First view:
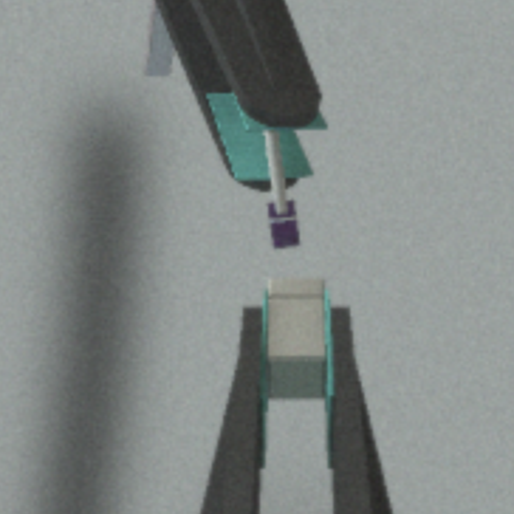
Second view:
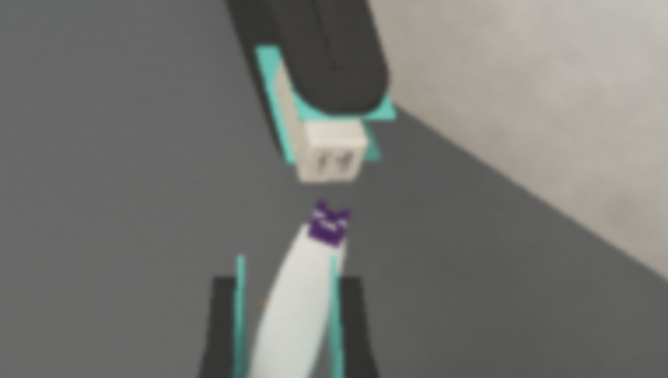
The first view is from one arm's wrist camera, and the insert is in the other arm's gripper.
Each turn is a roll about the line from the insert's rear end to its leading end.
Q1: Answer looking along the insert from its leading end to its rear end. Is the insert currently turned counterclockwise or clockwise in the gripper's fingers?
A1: Counterclockwise

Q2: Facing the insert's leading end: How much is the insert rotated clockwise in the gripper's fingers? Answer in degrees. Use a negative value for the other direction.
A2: -17

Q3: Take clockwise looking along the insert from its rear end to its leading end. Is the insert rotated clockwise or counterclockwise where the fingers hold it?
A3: Clockwise

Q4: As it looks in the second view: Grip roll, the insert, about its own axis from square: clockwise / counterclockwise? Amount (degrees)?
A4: 17° clockwise
